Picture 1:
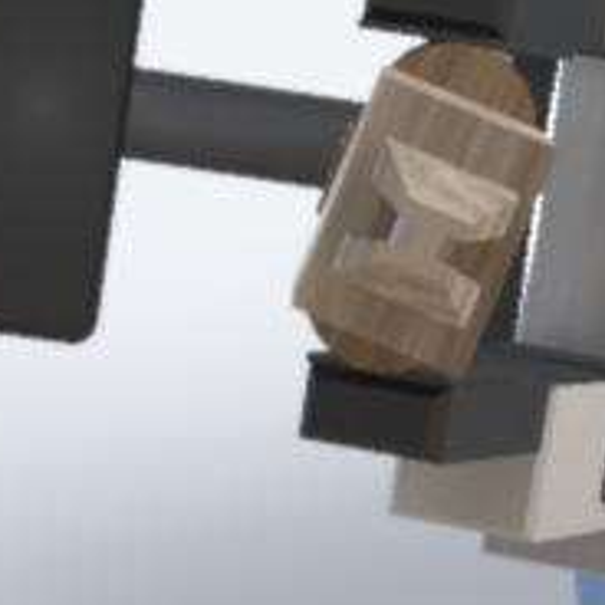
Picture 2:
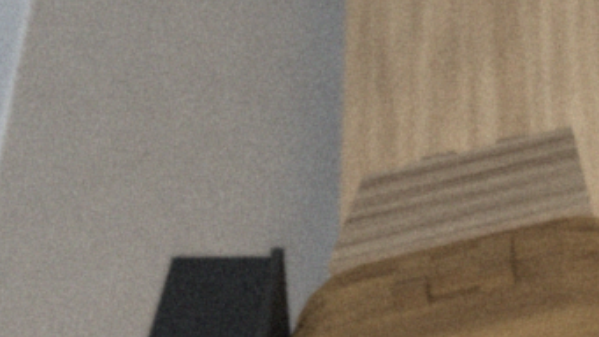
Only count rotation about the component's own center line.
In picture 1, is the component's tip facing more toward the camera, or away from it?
Toward
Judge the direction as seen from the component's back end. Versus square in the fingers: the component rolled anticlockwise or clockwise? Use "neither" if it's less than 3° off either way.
Anticlockwise
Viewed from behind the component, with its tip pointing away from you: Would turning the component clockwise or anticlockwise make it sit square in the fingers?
Clockwise
